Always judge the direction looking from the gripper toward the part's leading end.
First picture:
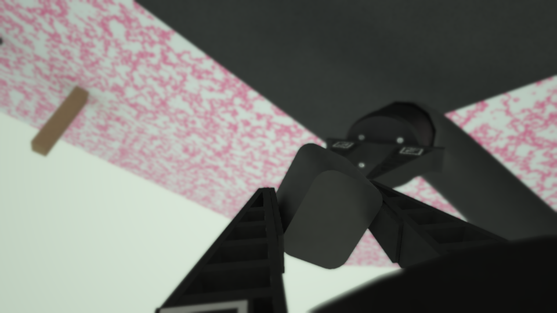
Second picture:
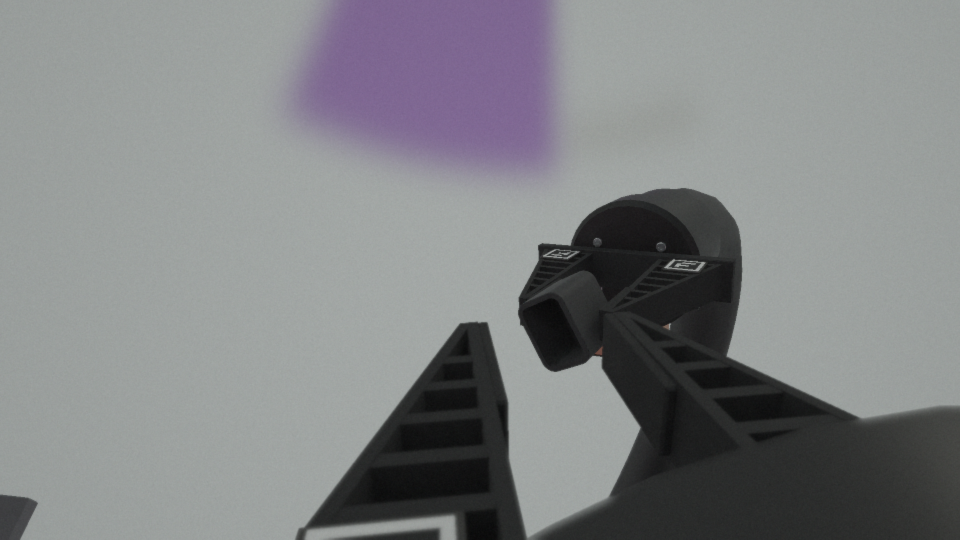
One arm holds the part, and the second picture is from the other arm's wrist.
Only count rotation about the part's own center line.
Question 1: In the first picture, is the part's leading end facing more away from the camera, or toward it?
away
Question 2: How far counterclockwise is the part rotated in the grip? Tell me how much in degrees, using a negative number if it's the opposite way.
-28
